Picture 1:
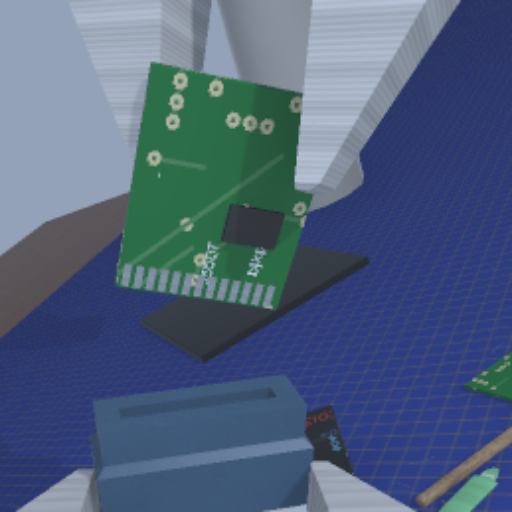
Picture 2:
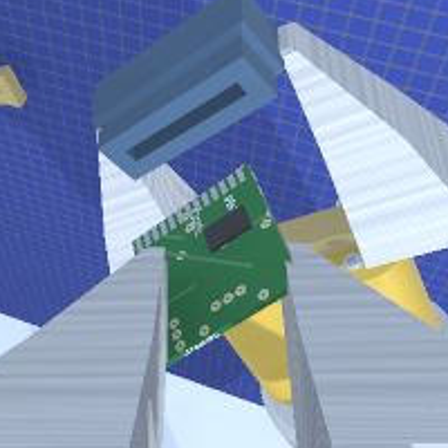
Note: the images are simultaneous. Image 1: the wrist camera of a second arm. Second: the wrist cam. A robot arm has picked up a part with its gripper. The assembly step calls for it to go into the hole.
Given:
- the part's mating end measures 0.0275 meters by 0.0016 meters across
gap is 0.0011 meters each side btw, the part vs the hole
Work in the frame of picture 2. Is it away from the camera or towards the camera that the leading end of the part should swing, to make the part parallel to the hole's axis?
Towards
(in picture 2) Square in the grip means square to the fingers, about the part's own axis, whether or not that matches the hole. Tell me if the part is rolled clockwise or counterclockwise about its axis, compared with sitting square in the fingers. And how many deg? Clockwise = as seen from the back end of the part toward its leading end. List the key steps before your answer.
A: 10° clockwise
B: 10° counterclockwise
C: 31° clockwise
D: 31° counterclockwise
Across its leading end, its midline runs from (134, 243) to (248, 164)
Square in the fingers, that would run from (119, 218) to (258, 191)
So it's rolled about 31° counterclockwise
=> D
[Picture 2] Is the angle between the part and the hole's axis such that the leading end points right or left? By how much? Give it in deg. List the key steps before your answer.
Leading end at (189, 205)
30 mm back along its center line: (228, 319)
If it were straight, that would be at (188, 335)
The difference has a component of 39.5 px right
At about 6.01 px/mm, that's 39.5 / 6.01 = 6.6 mm
Its back end leans asin(6.6 / 30) = 13° that way, so its leading end points left
=> 13° left
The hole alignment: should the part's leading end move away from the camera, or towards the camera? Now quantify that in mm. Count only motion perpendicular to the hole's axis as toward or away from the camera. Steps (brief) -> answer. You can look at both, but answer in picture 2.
Picture 2: leading end at (189, 205), hole at (183, 124)
Picture 1: leading end at (196, 296), hole at (197, 402)
Let g be the gap along the axis, d the offset away from picture 2's camera, and s the offset to the right in picture 2
s ≈ 1.3 mm
In picture 2 it looks 15.4 mm out along the axis: 0.65 g + 0.76 d = 15.4
In picture 1 it looks 17.4 mm out along the axis: 0.86 g - 0.45 d - 0.22 s = 17.4
Solving: g = 21.5 mm, d = 1.8 mm
=> 1.8 mm towards
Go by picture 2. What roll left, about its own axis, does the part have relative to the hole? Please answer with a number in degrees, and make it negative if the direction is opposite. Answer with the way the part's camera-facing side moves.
-4
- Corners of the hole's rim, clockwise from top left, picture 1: (118, 408), (270, 387), (276, 397), (120, 418)
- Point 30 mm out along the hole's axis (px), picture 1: (193, 241)
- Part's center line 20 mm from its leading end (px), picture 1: (227, 169)
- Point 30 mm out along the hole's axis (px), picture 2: (182, 231)
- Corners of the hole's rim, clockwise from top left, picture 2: (125, 151), (237, 82), (247, 94), (136, 161)
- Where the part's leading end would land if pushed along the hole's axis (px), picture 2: (189, 130)
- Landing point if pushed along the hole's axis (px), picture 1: (199, 408)
